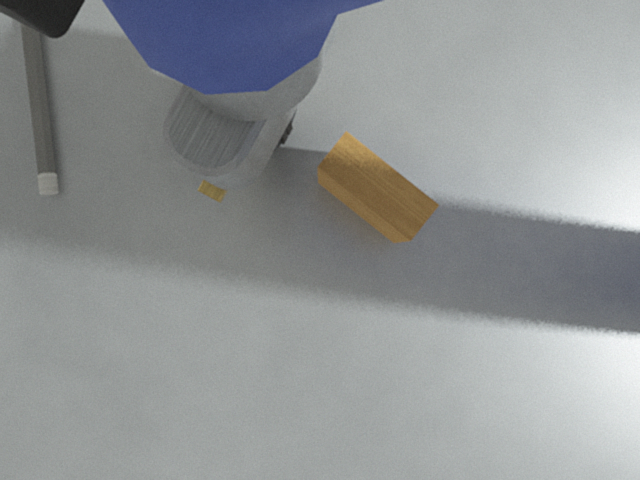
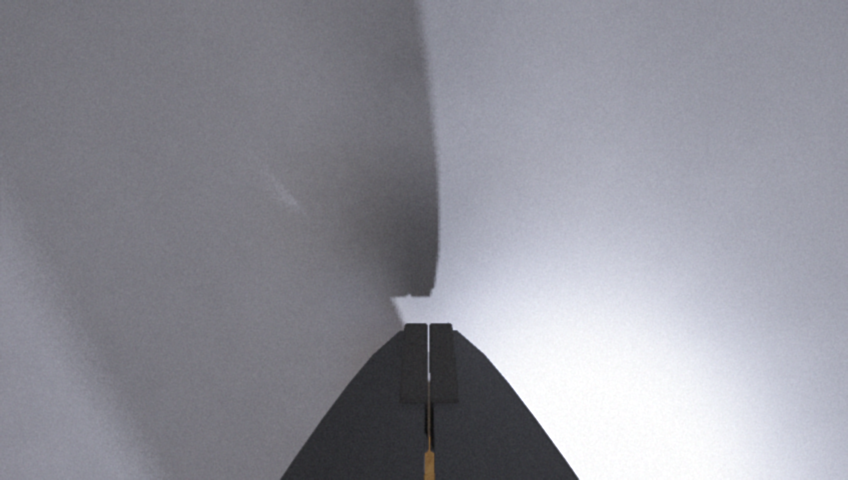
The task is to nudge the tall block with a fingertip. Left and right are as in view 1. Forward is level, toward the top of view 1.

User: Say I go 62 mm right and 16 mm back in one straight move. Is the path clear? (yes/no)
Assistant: no
